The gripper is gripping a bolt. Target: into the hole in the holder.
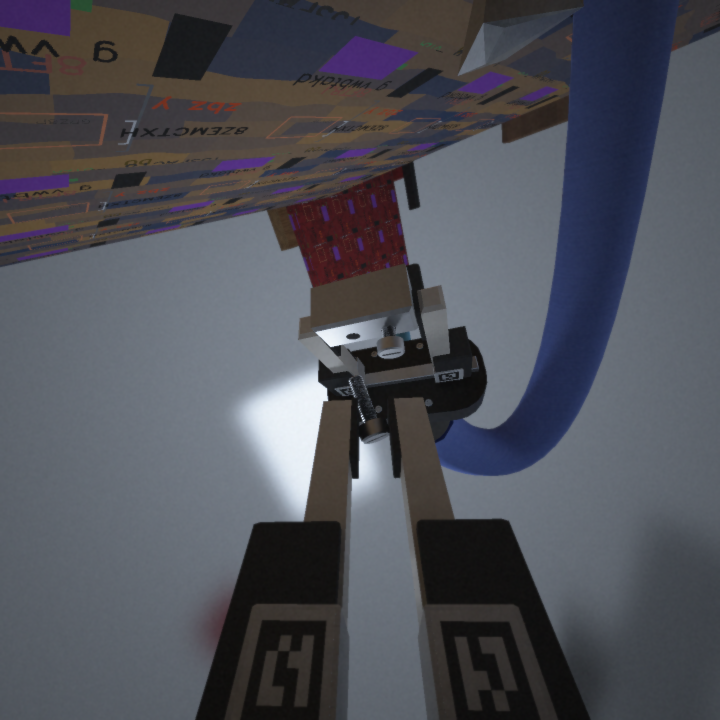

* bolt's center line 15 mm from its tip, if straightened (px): (357, 415)
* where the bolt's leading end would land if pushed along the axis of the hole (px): (352, 332)
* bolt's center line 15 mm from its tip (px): (367, 411)
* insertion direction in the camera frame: [-0.06, -0.92, 0.38]
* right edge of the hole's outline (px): (360, 336)

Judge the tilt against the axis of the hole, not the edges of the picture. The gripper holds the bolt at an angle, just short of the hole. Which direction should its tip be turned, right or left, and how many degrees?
Right, 15 degrees
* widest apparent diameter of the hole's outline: 14 px
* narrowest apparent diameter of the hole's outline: 6 px

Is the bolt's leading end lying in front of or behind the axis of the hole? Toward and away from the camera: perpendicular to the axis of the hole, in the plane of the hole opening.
in front

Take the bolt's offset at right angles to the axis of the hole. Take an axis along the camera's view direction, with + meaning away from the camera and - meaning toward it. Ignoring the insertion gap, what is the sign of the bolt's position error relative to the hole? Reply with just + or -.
-
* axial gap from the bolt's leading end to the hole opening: 21.2 mm
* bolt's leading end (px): (355, 378)
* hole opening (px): (353, 336)
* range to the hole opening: 12.9 cm

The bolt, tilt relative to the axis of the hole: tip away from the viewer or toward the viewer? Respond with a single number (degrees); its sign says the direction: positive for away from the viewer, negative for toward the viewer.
8

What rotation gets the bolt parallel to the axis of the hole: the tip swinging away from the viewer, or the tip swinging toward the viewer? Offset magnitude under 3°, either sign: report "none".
toward
